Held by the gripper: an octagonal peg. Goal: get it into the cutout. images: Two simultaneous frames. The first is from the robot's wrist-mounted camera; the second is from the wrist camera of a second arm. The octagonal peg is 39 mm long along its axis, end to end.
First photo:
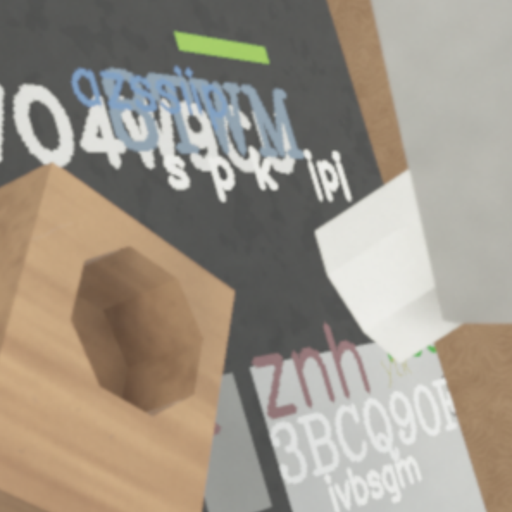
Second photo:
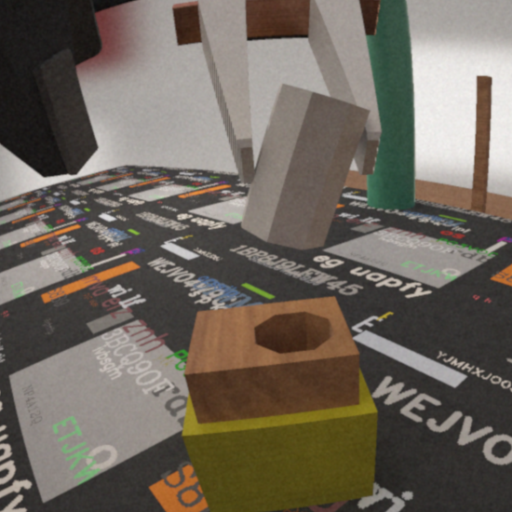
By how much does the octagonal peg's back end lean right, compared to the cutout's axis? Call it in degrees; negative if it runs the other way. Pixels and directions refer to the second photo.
+20
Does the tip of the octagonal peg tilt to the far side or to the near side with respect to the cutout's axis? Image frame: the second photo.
Far side
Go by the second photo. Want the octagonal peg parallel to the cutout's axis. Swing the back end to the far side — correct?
Yes
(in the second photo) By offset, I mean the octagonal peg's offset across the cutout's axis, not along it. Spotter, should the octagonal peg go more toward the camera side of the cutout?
No
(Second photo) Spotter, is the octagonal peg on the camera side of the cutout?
Yes
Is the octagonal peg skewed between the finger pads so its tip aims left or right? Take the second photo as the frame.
Left
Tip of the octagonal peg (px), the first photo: (365, 293)
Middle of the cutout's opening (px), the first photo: (140, 329)
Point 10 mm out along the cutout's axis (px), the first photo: (187, 310)
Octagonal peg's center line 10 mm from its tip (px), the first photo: (420, 257)
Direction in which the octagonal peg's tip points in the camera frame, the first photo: [-0.83, 0.53, 0.17]
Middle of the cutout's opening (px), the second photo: (293, 330)
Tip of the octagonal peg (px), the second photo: (281, 230)
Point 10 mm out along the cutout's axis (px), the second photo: (291, 304)
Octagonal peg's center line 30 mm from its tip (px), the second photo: (314, 126)
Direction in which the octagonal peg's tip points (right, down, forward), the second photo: [-0.31, 0.83, 0.47]
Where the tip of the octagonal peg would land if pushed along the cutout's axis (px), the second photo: (291, 345)
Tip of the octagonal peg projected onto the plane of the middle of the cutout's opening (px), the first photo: (181, 363)
